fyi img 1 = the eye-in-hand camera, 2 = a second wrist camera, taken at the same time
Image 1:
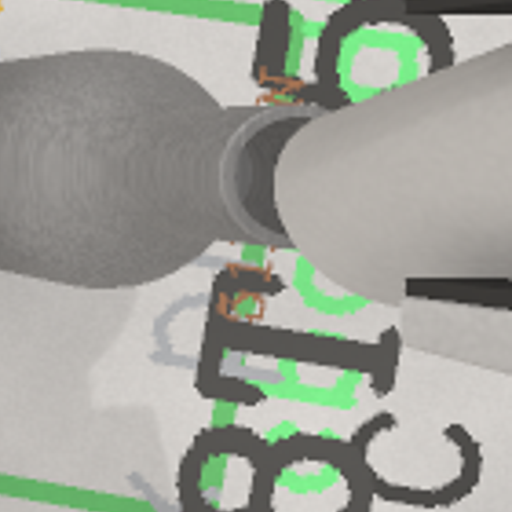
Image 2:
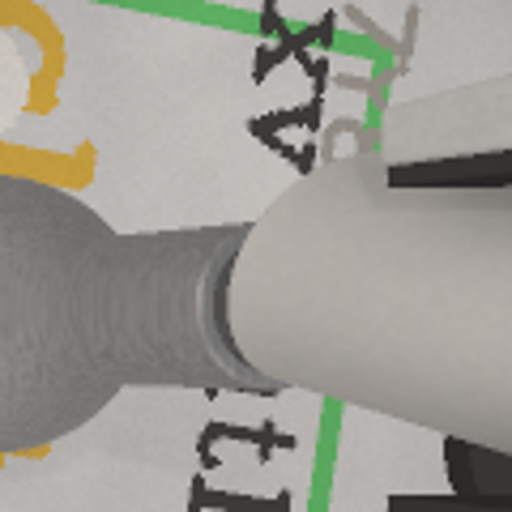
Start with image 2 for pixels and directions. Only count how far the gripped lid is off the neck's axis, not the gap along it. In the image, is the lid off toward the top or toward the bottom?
Top
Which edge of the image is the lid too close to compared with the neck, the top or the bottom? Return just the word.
top
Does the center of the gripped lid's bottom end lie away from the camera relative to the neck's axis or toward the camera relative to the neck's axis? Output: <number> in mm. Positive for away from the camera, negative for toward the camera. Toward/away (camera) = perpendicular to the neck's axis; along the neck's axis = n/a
-2.1
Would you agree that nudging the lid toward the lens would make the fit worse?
Yes
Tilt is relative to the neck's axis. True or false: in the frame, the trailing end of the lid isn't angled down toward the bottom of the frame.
False
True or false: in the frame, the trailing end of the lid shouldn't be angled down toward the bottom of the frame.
True
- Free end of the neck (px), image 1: (299, 176)
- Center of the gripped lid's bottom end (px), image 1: (384, 206)
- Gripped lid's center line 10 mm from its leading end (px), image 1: (485, 179)
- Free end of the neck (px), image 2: (276, 305)
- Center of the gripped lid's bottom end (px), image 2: (337, 270)
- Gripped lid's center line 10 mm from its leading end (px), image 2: (478, 302)
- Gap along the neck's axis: 6.8 mm
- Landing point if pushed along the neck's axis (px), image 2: (252, 275)
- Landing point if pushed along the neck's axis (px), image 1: (323, 202)
